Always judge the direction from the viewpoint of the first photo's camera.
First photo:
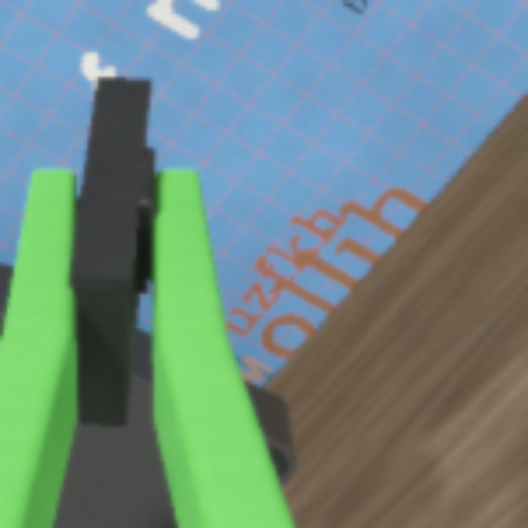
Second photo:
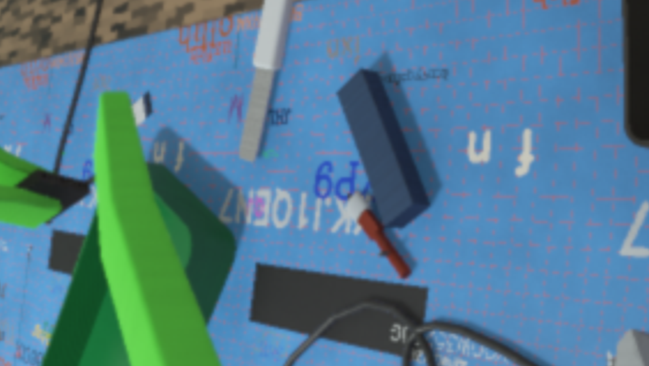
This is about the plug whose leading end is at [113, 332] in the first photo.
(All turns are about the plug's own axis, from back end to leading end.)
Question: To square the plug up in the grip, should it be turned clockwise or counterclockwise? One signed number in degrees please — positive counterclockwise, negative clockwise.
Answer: 5

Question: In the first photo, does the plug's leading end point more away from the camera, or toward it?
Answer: Away

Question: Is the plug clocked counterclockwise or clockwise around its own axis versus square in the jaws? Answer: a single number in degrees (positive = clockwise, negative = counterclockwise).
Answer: 5
